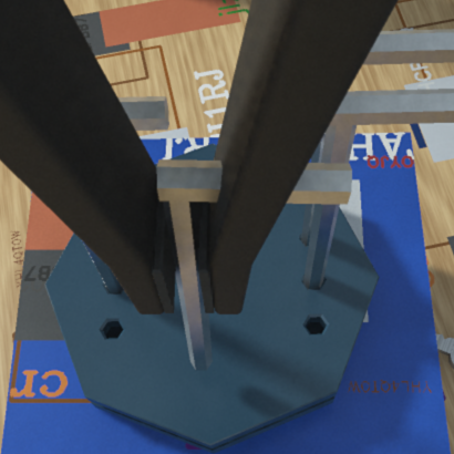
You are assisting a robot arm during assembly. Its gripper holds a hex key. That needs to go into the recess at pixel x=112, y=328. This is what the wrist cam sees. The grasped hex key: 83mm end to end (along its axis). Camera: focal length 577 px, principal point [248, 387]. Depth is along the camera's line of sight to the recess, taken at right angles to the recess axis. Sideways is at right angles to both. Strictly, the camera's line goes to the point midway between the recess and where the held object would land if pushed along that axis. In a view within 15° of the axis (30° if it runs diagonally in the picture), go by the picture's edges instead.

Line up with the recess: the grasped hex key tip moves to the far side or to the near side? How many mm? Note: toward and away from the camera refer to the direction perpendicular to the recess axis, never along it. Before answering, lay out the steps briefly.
Tip at [201, 362], recess at [112, 328]
Gap along the axis ≈ 8.0 mm
Pushed straight in, it lands at [204, 371]
Its miss has a component of 75.5 px to the near side
Scale that way ≈ 2.94 px/mm
Offset = 75.5 / 2.94 = 25.7 mm
=> 25.7 mm to the far side
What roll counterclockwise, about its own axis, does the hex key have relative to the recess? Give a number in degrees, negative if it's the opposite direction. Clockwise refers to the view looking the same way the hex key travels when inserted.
-1
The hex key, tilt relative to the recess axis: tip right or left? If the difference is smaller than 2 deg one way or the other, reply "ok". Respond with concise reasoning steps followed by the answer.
Tip at [201, 362]
50 mm back along its center line: [190, 275]
If it were straight, that would be at [178, 280]
The difference has a component of 12.9 px right
At about 4.66 px/mm, that's 12.9 / 4.66 = 2.8 mm
Its upper end leans asin(2.8 / 50) = 3° that way, so its tip points left
=> Left
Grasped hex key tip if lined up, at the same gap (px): [105, 318]
